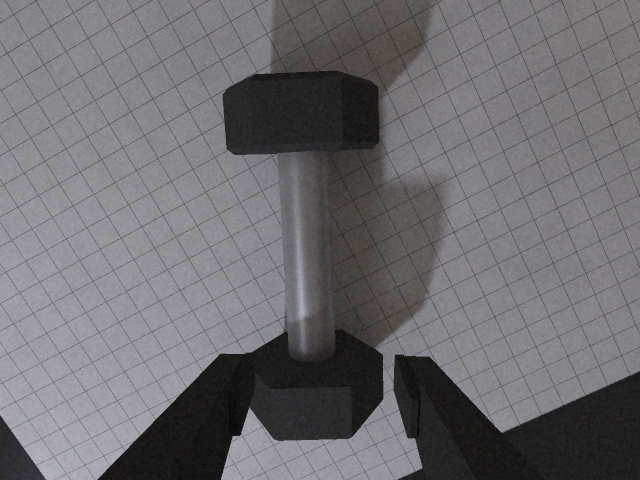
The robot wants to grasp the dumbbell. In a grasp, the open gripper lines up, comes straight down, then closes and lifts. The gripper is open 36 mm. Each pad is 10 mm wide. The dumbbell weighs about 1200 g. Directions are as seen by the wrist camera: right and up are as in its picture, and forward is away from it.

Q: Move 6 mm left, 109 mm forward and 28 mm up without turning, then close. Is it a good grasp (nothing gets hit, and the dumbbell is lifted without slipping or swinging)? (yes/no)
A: yes

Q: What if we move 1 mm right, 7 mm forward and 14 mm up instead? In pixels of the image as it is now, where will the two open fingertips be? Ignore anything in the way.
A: (264, 310) and (394, 312)

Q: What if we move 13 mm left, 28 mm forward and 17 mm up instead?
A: (227, 291) and (338, 293)

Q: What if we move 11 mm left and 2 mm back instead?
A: (211, 371) and (351, 373)

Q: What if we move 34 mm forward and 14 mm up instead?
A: (270, 299) and (376, 300)

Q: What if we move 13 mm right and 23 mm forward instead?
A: (306, 348) and (422, 349)

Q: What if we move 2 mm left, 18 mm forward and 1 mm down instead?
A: (255, 357) and (375, 358)
